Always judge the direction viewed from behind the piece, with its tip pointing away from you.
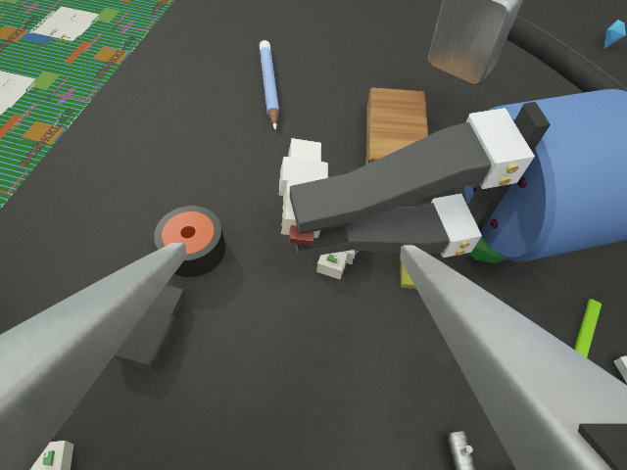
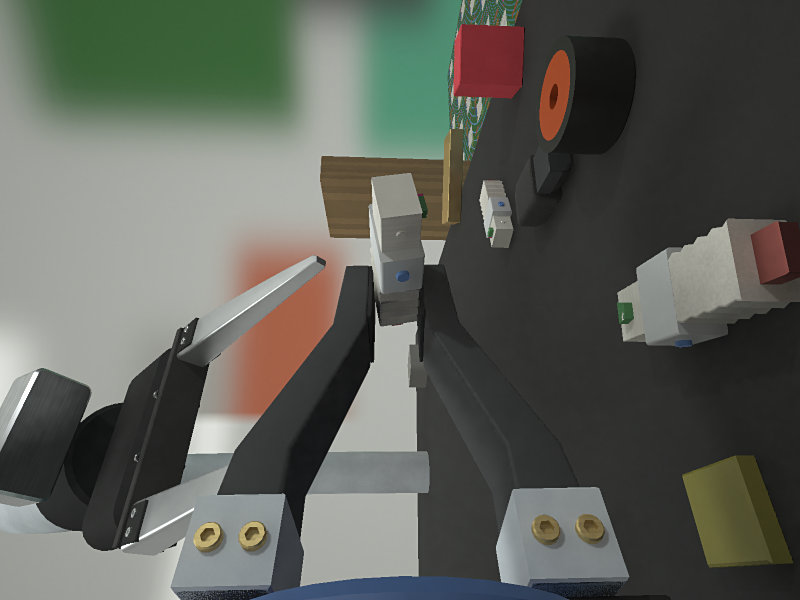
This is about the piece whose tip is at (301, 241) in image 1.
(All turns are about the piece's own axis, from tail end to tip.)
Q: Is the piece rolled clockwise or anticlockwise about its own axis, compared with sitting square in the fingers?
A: anticlockwise

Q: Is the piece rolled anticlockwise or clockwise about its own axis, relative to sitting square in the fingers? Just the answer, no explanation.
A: anticlockwise
